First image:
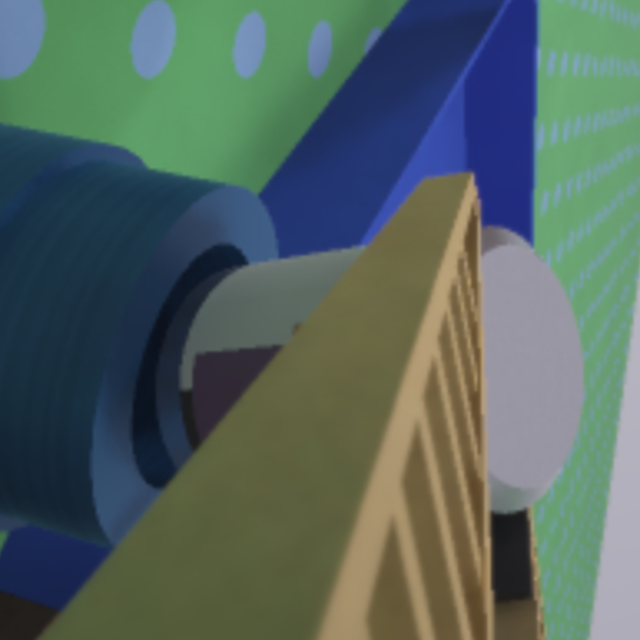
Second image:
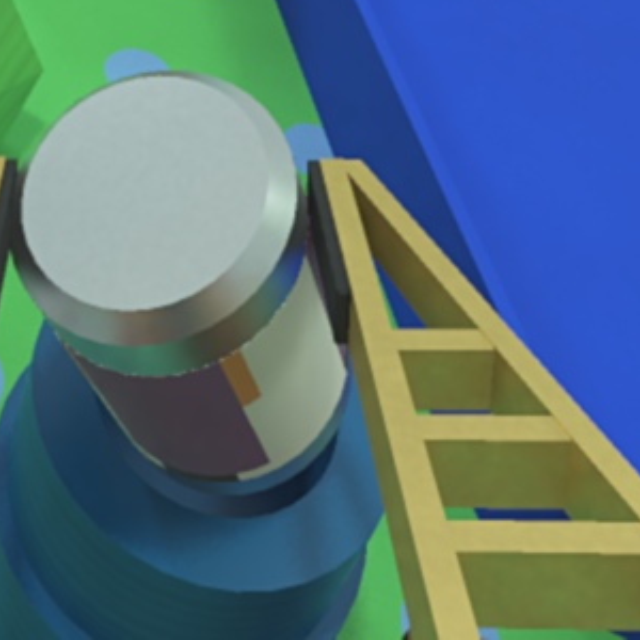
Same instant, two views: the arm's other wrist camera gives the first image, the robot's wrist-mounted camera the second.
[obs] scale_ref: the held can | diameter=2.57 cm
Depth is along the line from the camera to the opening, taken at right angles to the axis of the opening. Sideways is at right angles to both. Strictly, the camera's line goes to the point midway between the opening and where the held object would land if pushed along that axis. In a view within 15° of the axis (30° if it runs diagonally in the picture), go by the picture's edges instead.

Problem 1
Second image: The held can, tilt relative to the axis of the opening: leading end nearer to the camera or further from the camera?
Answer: further
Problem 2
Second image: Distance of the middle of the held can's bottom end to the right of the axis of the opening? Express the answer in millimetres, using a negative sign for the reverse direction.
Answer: +1.0
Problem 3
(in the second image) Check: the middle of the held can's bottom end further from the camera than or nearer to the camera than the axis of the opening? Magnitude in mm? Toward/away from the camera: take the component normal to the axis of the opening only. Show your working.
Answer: The second image: leading end at (234, 369), opening at (216, 389)
The first image: leading end at (236, 383), opening at (199, 362)
Let g be the gap along the axis, d the offset away from the second image's camera, and s the offset to the right in the second image
s ≈ 1.0 mm
In the second image it looks 2.6 mm out along the axis: 0.59 g + 0.81 d = 2.6
In the first image it looks 4.7 mm out along the axis: 0.91 g + 0.4 d + 0.13 s = 4.7
Solving: g = 5.3 mm, d = -0.7 mm
Answer: nearer, 0.7 mm
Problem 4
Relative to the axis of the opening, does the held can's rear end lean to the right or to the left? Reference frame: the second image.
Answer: left
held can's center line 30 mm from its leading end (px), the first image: (443, 368)
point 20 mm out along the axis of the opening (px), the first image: (359, 402)
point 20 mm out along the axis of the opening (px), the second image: (264, 273)
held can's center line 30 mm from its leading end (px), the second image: (168, 237)
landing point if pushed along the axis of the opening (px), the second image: (222, 399)
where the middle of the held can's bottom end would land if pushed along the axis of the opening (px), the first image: (195, 372)
